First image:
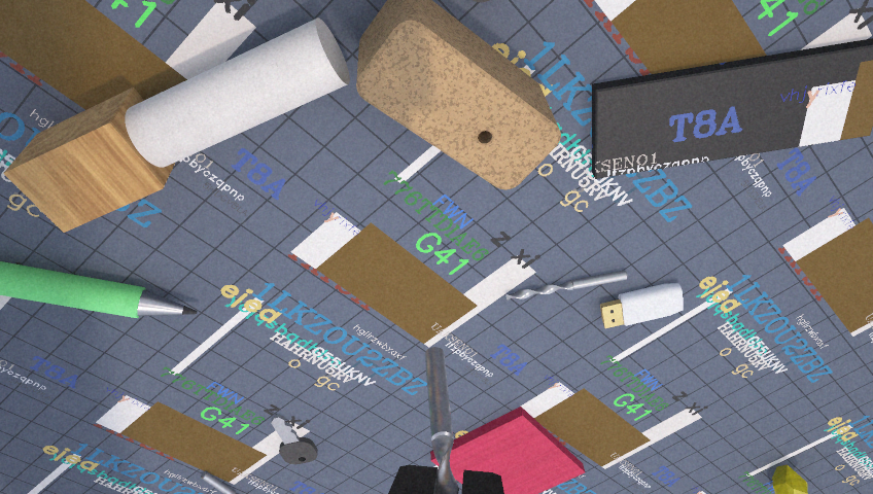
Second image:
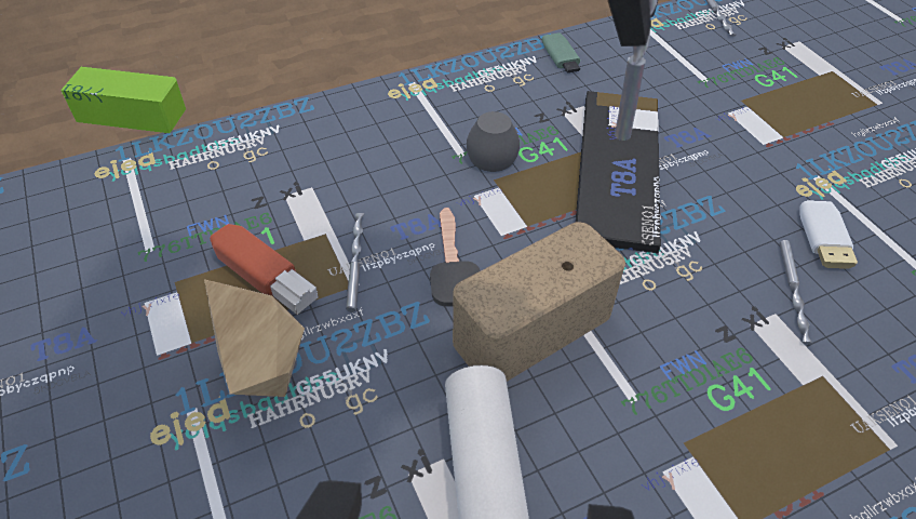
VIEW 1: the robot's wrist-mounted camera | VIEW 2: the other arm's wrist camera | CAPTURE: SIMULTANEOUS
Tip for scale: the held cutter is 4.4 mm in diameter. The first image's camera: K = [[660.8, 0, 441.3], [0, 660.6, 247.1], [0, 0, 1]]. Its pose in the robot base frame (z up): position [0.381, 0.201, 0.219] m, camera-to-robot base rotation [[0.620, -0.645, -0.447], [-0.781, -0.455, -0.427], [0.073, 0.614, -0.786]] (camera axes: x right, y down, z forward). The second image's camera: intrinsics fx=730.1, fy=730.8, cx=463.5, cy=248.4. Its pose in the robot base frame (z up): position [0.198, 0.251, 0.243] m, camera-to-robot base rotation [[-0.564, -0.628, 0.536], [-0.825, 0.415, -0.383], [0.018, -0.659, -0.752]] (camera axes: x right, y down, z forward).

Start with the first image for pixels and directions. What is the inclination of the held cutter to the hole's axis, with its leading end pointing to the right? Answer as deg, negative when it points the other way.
-1
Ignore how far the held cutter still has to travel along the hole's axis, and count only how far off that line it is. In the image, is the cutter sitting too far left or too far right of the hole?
Left
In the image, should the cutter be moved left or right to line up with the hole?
Right
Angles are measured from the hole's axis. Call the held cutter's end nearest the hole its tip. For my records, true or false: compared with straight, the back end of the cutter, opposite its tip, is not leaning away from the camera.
True
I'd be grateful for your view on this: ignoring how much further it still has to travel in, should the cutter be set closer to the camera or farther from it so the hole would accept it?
closer
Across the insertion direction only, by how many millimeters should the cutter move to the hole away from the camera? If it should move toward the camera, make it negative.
-6 mm
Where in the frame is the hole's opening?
[485, 138]
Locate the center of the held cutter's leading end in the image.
[434, 352]
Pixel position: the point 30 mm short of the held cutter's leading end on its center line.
[444, 465]
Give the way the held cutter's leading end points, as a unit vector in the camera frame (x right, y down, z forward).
[-0.08, -0.58, 0.81]
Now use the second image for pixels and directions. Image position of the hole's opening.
[567, 265]
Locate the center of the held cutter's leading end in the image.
[622, 136]
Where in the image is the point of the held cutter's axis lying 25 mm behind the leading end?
[637, 56]
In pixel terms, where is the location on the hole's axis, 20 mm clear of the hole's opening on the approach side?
[574, 229]
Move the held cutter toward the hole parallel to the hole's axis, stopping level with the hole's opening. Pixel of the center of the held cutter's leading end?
[580, 315]
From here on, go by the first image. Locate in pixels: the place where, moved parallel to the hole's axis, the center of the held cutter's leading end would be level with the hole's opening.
[418, 165]
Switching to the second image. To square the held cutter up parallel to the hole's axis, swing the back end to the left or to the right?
right
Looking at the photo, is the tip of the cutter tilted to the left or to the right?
To the right.
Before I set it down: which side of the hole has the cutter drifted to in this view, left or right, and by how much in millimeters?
Right, 8 millimeters
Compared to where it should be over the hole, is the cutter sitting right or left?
right
